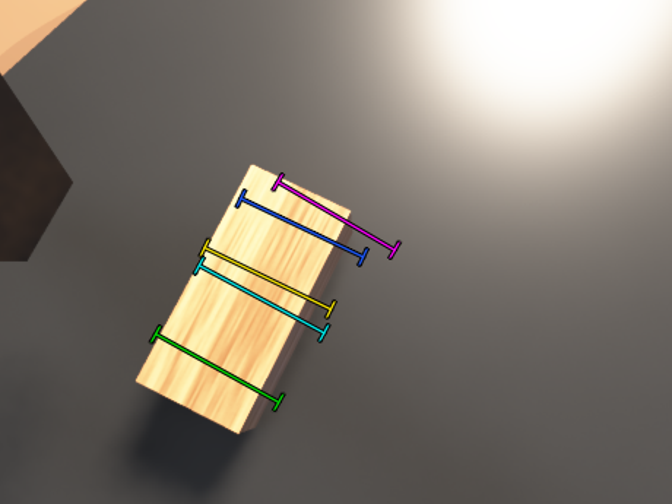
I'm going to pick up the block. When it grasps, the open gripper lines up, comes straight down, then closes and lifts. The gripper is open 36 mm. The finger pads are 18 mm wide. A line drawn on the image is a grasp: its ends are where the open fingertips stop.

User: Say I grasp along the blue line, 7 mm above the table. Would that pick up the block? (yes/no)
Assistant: yes
